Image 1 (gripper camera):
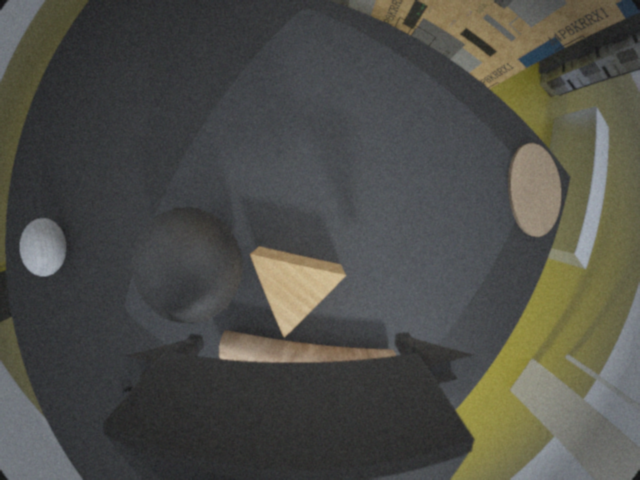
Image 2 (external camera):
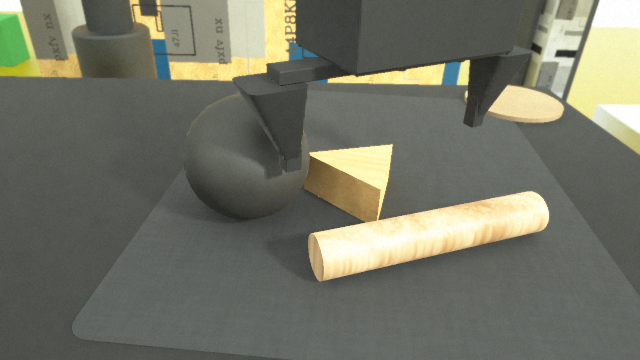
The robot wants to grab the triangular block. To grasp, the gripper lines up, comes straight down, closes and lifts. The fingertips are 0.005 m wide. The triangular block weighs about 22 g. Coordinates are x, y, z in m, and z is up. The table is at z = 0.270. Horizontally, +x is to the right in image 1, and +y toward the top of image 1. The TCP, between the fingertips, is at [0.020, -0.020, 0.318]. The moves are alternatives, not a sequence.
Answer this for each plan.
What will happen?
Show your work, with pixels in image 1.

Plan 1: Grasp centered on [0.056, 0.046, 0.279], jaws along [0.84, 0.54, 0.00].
Open fingertips: [282, 265] and [420, 176]
Their height above the table: 0.009 m
Way in: a finger hits the triangular block at [281, 276].
Answer: A finger hits the triangular block on the way in.

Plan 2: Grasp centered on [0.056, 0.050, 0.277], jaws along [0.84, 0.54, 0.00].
Open fingertips: [282, 257] and [419, 169]
Their height above the table: 0.007 m
Way in: a finger hits the triangular block at [281, 268].
Answer: A finger hits the triangular block on the way in.
